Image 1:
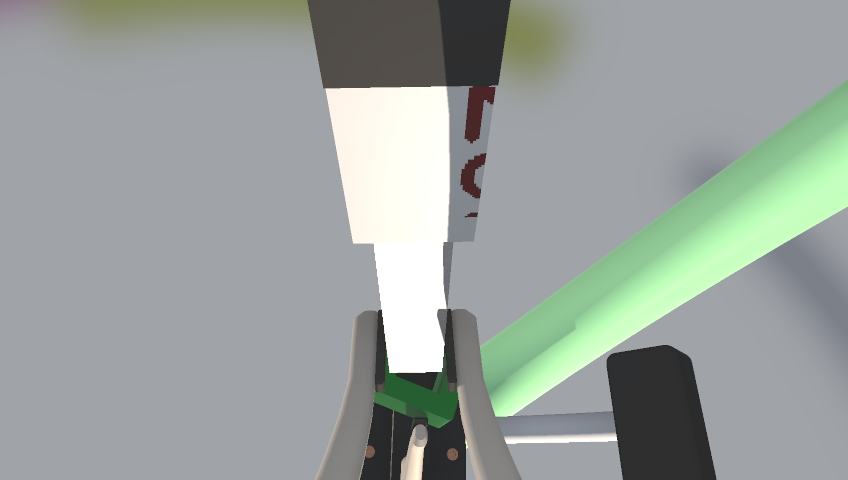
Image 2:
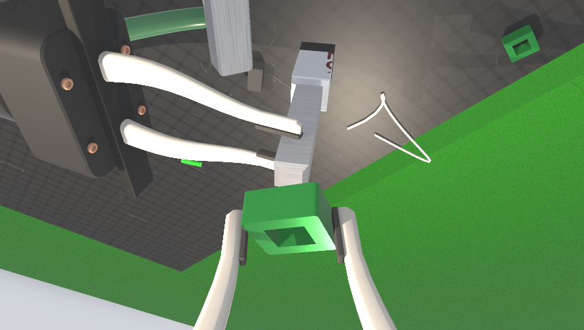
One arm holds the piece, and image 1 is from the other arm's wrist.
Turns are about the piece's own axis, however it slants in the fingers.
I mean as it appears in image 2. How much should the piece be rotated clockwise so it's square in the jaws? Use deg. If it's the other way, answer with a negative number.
+18

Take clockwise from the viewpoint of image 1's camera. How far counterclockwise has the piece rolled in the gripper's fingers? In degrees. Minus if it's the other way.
-18

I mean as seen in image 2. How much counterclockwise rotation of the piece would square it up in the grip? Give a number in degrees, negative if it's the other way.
-18

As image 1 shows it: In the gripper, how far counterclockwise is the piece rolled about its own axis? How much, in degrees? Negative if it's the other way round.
-18
